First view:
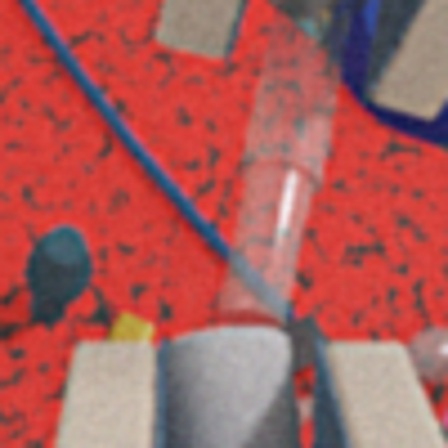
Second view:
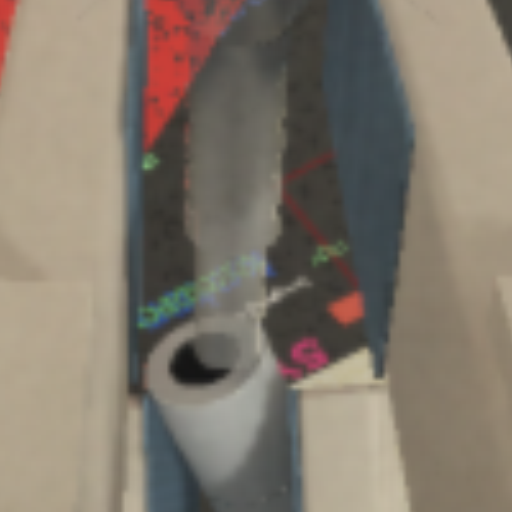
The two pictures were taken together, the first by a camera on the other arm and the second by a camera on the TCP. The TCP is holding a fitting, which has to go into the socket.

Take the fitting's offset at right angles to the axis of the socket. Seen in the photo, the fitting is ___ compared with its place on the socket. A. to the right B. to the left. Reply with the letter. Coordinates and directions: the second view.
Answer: A
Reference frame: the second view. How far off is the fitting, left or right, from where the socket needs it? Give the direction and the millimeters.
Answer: 2.9 mm right
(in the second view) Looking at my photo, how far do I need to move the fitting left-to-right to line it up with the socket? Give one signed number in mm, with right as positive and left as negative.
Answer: -2.9 mm
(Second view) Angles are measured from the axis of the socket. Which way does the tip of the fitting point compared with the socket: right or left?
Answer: Left
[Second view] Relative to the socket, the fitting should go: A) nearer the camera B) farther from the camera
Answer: B
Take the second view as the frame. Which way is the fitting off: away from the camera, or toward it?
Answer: toward
